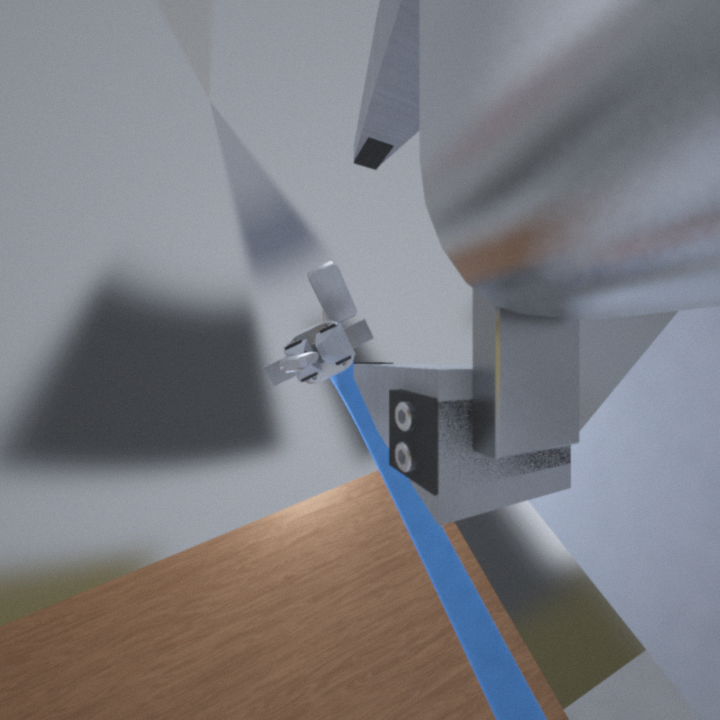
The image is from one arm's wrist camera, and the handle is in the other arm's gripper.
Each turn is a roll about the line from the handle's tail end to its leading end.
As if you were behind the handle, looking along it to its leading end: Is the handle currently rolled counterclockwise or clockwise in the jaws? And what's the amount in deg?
Counterclockwise, 17°
